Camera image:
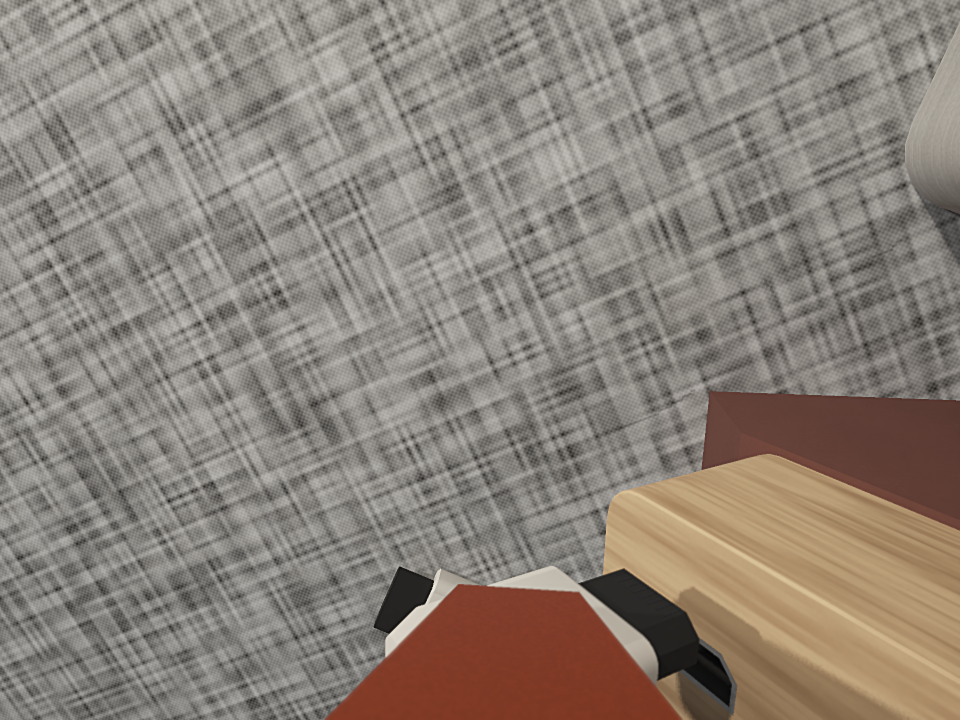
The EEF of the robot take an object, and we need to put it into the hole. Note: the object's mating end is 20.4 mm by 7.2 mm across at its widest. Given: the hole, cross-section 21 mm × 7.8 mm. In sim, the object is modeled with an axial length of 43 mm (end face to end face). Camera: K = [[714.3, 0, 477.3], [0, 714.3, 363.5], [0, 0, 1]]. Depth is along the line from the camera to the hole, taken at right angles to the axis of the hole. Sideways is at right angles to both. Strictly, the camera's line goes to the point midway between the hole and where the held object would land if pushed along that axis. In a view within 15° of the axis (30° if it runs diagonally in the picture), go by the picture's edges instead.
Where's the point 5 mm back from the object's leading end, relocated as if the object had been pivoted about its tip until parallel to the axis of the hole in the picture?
(629,616)

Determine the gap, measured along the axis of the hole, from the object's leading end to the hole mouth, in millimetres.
14.6

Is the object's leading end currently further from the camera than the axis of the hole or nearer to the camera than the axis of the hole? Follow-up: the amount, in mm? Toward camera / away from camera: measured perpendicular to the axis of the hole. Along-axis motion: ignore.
15.6 mm nearer

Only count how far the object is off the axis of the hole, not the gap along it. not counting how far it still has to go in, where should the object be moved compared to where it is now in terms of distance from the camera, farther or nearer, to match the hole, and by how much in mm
farther, 15.6 mm

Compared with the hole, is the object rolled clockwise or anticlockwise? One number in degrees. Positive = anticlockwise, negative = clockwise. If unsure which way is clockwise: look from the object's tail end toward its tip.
-0.2

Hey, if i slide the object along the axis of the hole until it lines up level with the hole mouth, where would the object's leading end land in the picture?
(716,584)

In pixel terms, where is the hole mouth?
(687,653)

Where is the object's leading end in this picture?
(652,607)

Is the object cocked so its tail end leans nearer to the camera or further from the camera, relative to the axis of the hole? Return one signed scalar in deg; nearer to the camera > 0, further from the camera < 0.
1.3

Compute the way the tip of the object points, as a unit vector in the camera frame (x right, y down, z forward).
[0.86, -0.11, 0.49]

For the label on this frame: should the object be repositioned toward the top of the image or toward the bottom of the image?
Bottom

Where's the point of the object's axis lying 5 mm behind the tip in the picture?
(629,616)

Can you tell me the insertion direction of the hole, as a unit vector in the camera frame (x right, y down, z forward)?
[0.87, -0.12, 0.47]
